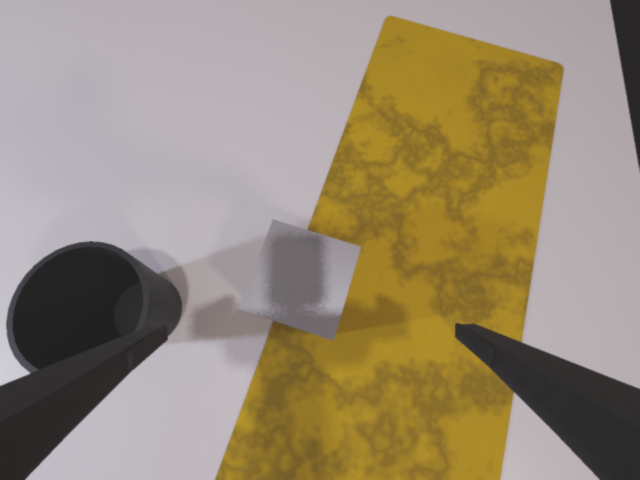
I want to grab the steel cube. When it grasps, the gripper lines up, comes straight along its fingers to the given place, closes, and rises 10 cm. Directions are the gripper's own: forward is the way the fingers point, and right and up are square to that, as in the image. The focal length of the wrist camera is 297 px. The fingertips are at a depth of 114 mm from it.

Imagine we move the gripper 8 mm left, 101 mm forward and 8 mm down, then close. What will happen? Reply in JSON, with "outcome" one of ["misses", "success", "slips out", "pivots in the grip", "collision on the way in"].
{"outcome": "pivots in the grip"}

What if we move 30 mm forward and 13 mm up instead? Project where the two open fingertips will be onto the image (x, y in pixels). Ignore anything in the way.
(197, 279) and (426, 278)

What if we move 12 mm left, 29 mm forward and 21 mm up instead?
(170, 264) and (403, 263)

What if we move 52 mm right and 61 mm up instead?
(303, 169) and (597, 170)

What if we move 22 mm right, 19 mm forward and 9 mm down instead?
(239, 333) and (481, 331)

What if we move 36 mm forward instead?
(202, 303) and (421, 302)

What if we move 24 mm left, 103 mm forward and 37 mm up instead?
(202, 224) and (355, 223)

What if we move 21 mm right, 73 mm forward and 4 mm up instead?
(257, 279) and (432, 278)
